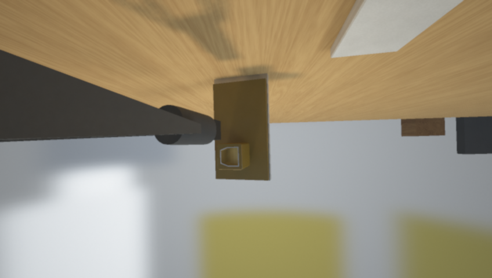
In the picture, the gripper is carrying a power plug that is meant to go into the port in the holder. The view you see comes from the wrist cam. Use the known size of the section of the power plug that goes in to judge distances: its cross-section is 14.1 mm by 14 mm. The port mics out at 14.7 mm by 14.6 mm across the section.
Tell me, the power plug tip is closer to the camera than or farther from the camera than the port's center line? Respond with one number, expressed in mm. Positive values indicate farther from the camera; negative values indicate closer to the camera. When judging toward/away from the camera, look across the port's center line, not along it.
5.7

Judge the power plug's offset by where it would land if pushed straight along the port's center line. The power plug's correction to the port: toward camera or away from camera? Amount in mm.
Toward camera, 5.7 mm.

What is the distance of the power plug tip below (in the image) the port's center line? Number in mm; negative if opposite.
-21.4

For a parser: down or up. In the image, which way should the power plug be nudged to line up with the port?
down

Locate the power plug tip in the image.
(212, 130)

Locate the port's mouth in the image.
(229, 156)

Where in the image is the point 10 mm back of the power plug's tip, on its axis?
(206, 130)

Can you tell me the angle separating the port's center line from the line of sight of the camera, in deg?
21

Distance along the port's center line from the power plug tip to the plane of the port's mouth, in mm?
16.1 mm

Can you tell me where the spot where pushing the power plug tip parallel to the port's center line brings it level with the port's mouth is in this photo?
(220, 131)

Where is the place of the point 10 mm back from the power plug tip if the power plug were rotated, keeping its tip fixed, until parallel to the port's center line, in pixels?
(205, 130)

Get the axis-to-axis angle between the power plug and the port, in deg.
2
